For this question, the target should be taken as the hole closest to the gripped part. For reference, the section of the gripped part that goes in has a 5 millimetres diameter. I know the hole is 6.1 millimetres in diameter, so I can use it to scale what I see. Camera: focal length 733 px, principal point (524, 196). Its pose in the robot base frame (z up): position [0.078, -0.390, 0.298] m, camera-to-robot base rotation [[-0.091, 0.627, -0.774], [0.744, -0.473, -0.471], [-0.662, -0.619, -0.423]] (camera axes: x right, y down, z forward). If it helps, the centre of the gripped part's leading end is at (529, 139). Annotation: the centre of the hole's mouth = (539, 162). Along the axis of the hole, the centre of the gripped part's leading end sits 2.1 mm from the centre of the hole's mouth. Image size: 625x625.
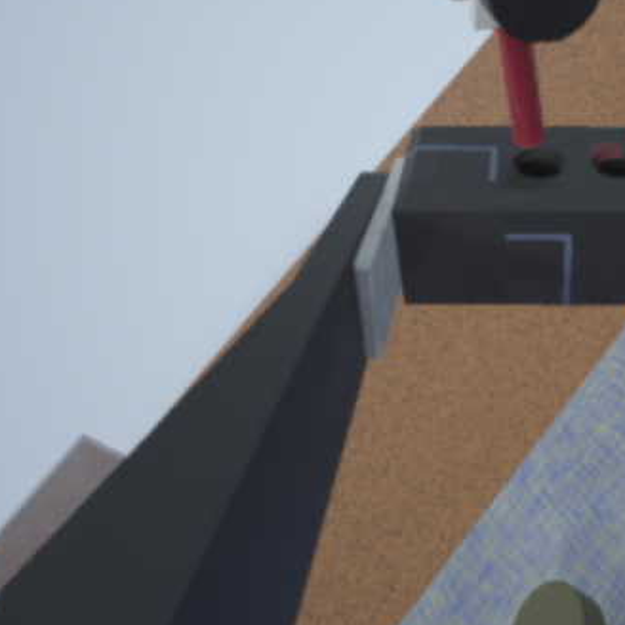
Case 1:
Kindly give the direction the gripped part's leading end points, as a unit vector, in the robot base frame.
[0.01, -0.57, -0.82]
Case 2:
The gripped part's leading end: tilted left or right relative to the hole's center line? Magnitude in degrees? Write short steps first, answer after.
Leading end at (529, 139)
10 mm back along its center line: (521, 82)
If it were straight, that would be at (529, 80)
The difference has a component of 8.1 px left
At about 6.86 px/mm, that's 8.1 / 6.86 = 1.2 mm
Its tail end leans asin(1.2 / 10) = 7° that way, so its leading end points right
Final answer: Right, 7 degrees
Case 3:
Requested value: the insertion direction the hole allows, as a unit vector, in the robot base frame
[0.06, -0.66, -0.75]
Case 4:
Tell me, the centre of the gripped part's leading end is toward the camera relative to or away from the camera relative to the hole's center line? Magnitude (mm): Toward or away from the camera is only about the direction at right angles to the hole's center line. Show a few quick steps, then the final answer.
Leading end at (529, 139), hole at (539, 162)
Gap along the axis ≈ 2.1 mm
Pushed straight in, it lands at (529, 150)
Its miss has a component of 12.0 px away from the camera
Scale that way ≈ 3.51 px/mm
Offset = 12.0 / 3.51 = 3.4 mm
Final answer: Away, 3.4 mm
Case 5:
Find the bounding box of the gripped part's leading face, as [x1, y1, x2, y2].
[514, 130, 545, 148]
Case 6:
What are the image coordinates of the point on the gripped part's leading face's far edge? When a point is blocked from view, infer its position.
(529, 130)
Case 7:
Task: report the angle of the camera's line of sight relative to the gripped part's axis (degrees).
57 degrees
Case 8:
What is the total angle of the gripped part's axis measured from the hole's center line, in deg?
7 degrees
